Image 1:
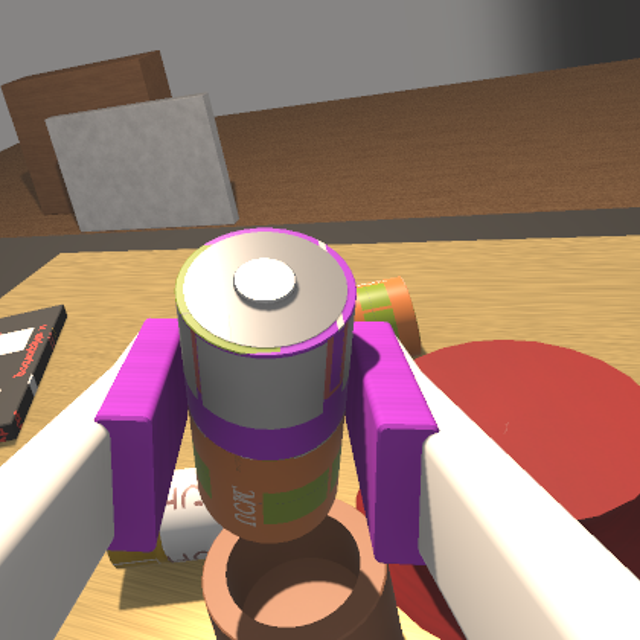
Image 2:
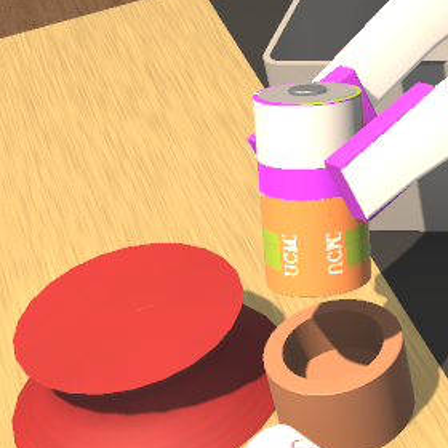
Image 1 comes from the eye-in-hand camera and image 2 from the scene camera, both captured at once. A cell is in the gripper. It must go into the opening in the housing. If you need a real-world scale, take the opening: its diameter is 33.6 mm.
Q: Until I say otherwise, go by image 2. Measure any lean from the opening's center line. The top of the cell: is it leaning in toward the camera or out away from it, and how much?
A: Out away from the camera, 19 degrees

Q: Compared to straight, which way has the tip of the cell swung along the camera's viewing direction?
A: Toward the camera

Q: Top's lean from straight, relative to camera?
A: 19° away from the camera.

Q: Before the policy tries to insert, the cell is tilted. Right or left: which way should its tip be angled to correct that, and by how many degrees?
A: Right, 8 degrees

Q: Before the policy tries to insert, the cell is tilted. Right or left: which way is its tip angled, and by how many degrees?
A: Left, 8 degrees

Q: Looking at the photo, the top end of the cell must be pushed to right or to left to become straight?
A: left
